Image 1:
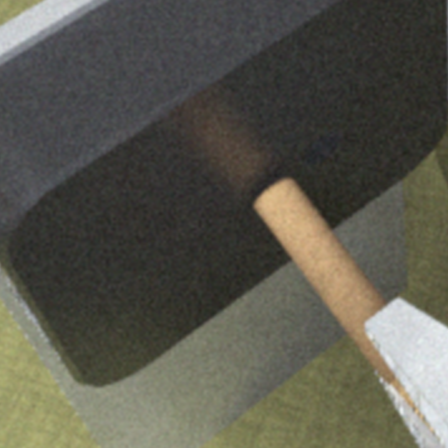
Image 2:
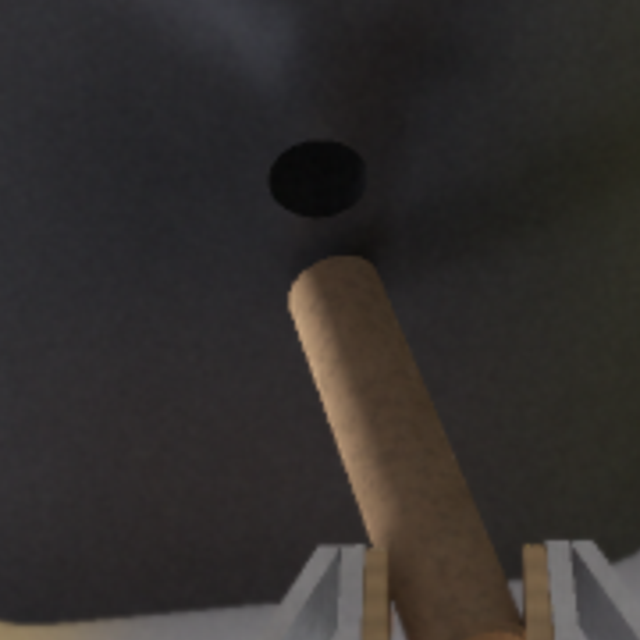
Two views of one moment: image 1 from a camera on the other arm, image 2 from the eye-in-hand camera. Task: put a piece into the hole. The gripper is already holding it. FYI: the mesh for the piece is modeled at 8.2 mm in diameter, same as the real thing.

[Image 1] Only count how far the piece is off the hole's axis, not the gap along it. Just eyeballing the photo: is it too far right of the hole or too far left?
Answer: It's too far left.

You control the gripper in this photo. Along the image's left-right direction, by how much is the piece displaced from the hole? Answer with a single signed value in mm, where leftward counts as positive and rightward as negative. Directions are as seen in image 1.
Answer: +11.3 mm

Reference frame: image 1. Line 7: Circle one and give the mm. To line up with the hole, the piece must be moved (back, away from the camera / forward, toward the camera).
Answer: Back, away from the camera, 2.1 mm

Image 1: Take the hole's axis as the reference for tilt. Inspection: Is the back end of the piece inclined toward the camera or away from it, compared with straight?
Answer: The back end is inclined 12° away from the camera.

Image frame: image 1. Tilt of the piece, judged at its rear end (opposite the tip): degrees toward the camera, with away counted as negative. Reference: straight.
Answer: -12°

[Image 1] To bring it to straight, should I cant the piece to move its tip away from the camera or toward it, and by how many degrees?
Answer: Tip away from the camera, 12°
